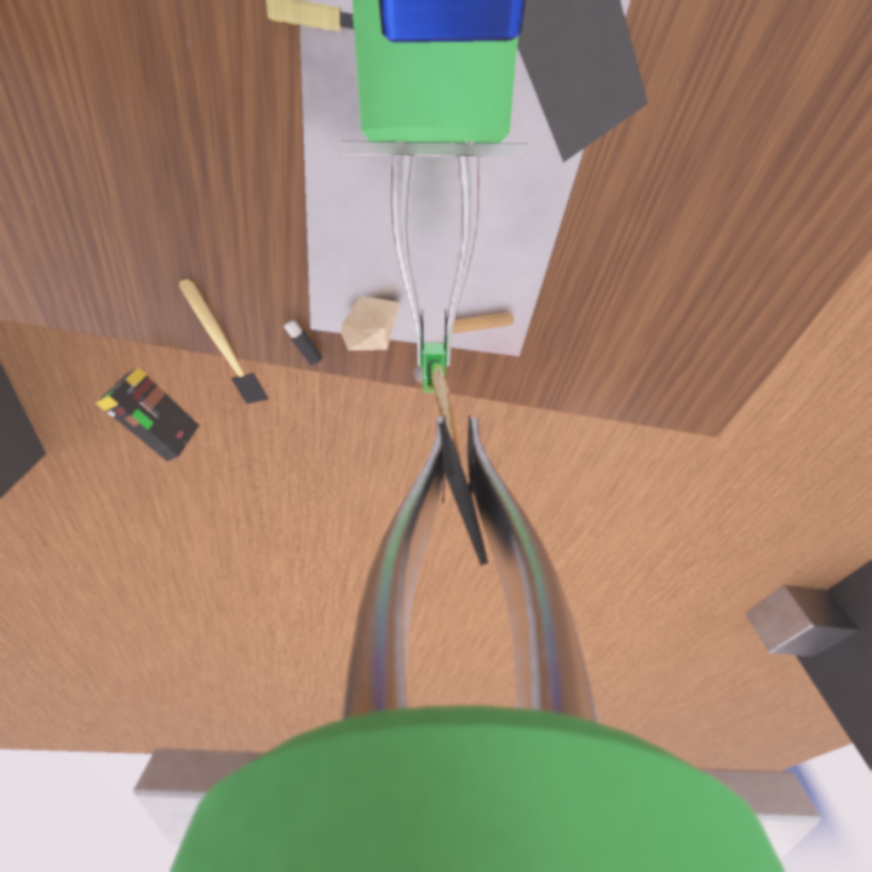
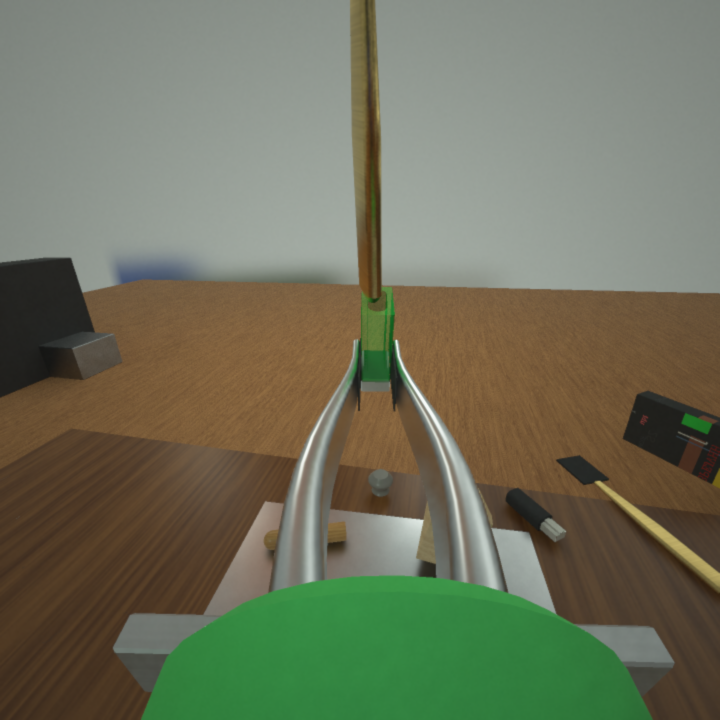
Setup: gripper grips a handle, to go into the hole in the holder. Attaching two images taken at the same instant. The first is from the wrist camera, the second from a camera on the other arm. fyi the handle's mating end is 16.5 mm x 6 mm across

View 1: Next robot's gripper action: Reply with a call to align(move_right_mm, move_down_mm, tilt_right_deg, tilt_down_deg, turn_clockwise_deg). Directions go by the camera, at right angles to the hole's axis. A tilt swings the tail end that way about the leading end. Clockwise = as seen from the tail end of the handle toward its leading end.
align(-3.1, 0.3, -2, 0, 20)
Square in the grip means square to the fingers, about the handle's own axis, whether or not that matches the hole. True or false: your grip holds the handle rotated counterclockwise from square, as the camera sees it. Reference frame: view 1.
True
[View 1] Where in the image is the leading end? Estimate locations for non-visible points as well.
x=438, y=373
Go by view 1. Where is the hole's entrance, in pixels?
x=433, y=373
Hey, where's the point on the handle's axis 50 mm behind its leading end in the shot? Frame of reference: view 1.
x=443, y=399
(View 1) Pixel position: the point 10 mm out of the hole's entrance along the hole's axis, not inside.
x=433, y=378
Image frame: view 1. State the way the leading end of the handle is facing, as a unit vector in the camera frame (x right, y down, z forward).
[-0.04, -0.39, 0.92]
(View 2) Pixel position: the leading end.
x=370, y=297
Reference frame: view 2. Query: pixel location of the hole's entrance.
x=377, y=299
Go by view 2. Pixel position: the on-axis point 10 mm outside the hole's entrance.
x=378, y=278
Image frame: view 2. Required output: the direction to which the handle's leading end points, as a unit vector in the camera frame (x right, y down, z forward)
[0.04, 0.77, 0.63]
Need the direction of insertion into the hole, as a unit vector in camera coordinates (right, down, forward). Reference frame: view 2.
[0.00, 0.77, 0.63]
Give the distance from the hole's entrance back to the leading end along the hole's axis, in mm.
1 mm
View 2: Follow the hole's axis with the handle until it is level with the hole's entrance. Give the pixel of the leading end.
x=370, y=300
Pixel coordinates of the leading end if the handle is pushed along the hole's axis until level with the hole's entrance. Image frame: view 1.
x=438, y=373
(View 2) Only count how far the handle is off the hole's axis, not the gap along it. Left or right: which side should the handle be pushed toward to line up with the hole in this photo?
right
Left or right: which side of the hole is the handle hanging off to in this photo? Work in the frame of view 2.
left
